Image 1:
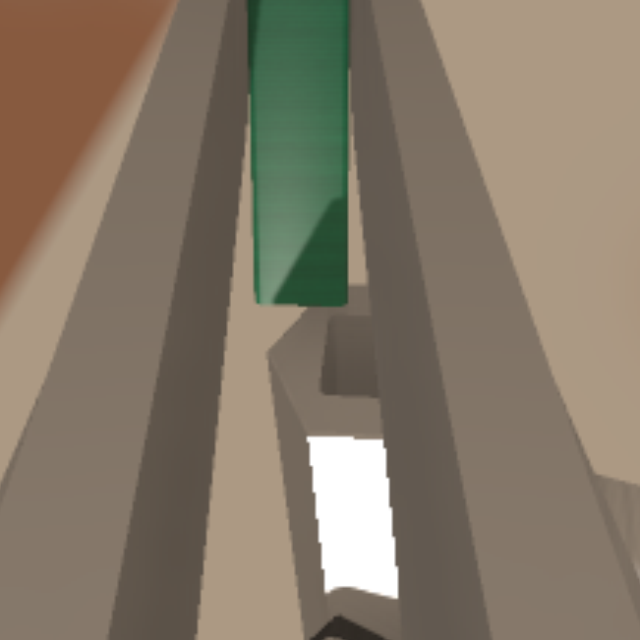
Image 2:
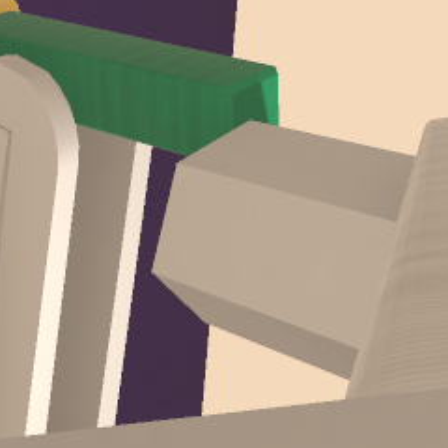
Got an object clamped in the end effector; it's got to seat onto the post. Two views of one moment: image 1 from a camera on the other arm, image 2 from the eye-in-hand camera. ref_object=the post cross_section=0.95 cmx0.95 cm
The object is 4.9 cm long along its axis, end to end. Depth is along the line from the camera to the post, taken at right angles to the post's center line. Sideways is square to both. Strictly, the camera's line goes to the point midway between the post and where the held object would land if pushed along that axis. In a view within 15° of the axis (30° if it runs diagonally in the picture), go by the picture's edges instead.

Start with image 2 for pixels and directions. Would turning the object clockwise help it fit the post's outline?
Yes.
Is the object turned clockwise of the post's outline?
No.
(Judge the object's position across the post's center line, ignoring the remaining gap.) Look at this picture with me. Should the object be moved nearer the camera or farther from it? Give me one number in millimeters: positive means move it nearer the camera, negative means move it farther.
-1.7 mm
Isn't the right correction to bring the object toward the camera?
No
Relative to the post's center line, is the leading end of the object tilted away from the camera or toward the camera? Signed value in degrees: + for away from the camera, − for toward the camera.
5
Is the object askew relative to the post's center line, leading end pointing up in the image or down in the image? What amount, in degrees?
1° down
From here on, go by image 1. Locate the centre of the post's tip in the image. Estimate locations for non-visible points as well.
(302, 278)
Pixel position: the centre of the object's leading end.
(373, 355)
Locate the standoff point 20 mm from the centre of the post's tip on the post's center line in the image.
(303, 422)
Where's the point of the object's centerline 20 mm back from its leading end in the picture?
(384, 492)
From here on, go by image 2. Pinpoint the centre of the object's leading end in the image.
(226, 218)
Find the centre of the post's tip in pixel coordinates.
(256, 116)
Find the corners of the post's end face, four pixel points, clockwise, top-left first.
(232, 94), (277, 73), (279, 137), (234, 162)
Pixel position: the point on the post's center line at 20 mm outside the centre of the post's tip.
(406, 153)
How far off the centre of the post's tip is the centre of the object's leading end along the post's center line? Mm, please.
1.4 mm
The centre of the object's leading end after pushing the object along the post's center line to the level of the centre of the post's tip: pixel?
(216, 215)
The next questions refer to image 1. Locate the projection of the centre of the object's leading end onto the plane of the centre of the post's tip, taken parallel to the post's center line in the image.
(373, 343)
